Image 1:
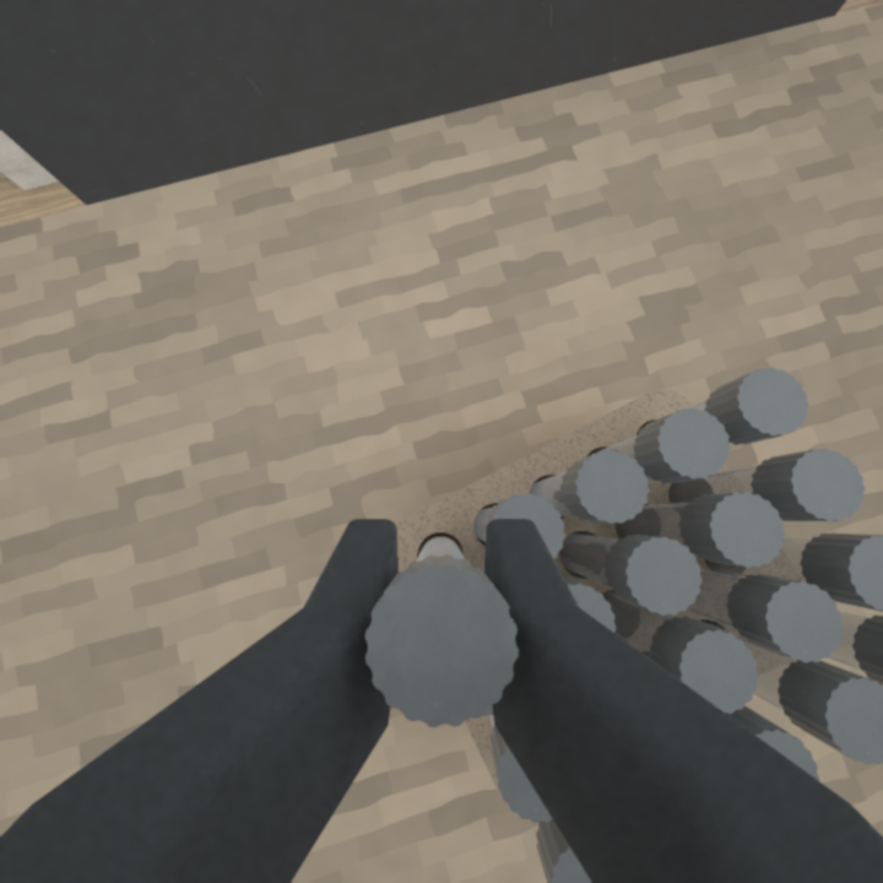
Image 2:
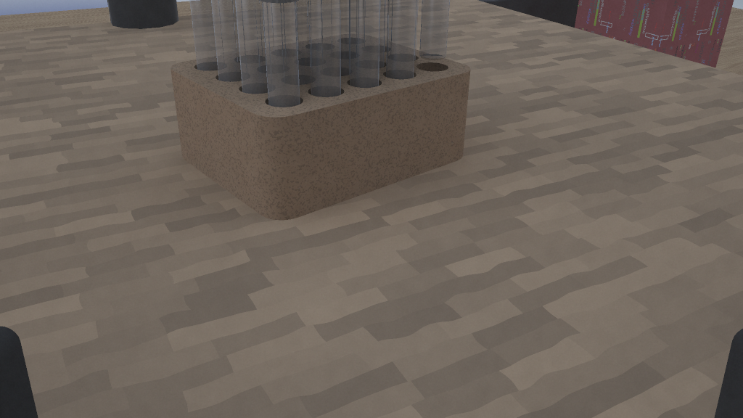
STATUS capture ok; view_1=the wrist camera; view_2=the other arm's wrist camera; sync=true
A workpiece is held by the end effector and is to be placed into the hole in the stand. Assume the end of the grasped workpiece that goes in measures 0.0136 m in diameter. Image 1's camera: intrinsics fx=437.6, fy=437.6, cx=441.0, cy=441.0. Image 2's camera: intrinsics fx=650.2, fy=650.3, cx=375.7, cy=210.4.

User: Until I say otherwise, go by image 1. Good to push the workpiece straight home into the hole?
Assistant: Yes. It's lined up and straight, so guide it straight in.
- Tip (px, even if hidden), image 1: (440, 557)
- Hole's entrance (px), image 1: (440, 555)
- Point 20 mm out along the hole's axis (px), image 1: (440, 561)
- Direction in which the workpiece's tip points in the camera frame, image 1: [0.00, 0.17, 0.99]
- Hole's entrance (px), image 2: (432, 66)
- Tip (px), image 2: (432, 57)
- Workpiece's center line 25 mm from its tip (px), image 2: (435, 6)
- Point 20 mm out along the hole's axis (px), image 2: (434, 27)
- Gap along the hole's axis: 0.005 m
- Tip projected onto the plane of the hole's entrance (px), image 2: (432, 66)
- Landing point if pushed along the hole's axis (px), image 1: (440, 556)
